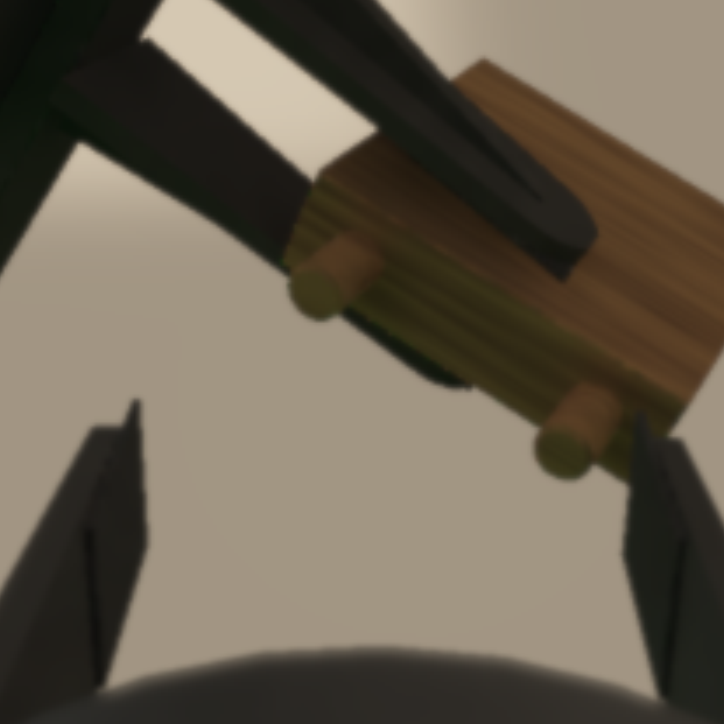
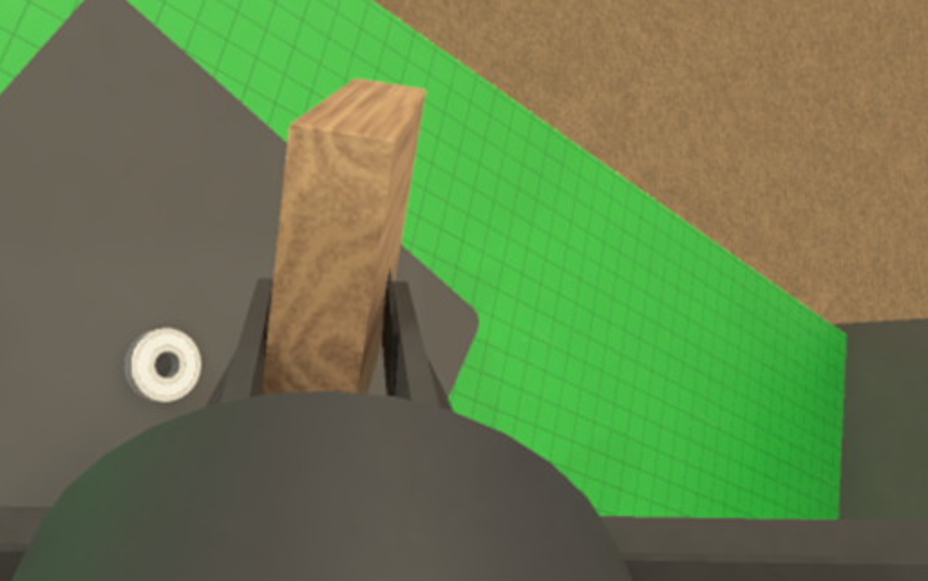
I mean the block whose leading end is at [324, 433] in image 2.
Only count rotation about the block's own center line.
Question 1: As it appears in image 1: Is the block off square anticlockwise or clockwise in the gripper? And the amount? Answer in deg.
11° anticlockwise

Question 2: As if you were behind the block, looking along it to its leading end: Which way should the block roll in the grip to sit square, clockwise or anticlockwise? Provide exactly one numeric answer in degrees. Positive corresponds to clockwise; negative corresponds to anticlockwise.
-11

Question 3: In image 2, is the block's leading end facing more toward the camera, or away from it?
Away

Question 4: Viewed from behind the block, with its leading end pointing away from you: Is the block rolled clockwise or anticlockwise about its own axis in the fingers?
Clockwise
